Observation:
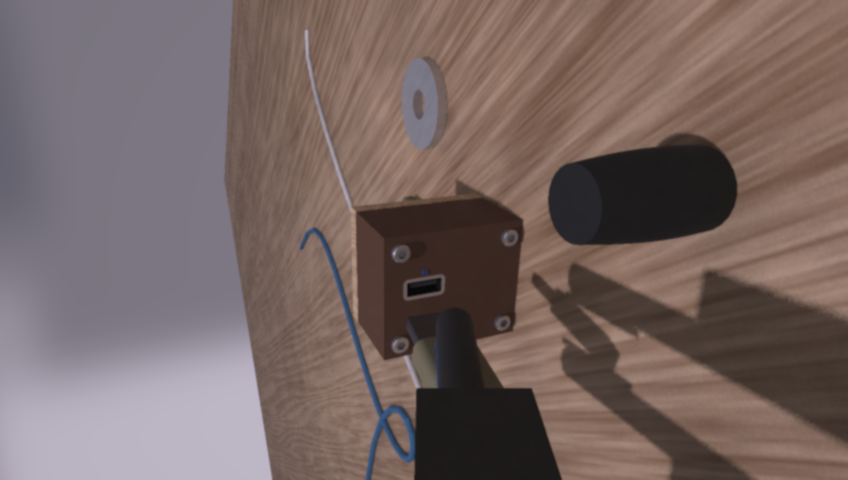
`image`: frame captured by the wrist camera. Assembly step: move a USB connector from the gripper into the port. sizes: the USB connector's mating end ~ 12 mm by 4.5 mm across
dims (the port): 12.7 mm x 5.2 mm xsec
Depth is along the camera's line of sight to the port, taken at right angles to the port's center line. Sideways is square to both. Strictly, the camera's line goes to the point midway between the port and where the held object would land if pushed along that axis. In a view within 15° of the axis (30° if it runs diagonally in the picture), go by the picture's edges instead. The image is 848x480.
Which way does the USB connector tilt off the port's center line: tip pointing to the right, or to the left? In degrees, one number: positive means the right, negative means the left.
+10

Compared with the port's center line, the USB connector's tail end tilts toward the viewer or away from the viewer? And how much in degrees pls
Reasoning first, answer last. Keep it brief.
Tip at [426, 319]
10 mm back along its center line: [438, 342]
If it were straight, that would be at [441, 336]
The difference has a component of 3.1 px away from the viewer
At about 2.77 px/mm, that's 3.1 / 2.77 = 1.1 mm
Its tail end leans asin(1.1 / 10) = 6° that way, so its tip points toward the viewer
=> Away, 6°

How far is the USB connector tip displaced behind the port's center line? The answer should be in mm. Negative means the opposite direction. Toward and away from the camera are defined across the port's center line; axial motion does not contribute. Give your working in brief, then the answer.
Tip at [426, 319], port at [424, 287]
Gap along the axis ≈ 21.2 mm
Pushed straight in, it lands at [399, 289]
Its miss has a component of 15.9 px toward the viewer
Scale that way ≈ 2.51 px/mm
Offset = 15.9 / 2.51 = 6.3 mm
=> -6.3

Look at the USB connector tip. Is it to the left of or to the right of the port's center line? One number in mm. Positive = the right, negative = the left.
-6.5

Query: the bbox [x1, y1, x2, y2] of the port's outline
[406, 277, 441, 297]

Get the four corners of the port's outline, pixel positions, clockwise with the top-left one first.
[406, 283], [441, 277], [441, 291], [406, 297]

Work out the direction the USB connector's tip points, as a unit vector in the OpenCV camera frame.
[-0.34, -0.52, 0.78]

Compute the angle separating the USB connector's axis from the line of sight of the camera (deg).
46°

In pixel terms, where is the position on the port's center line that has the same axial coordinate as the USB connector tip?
[453, 316]
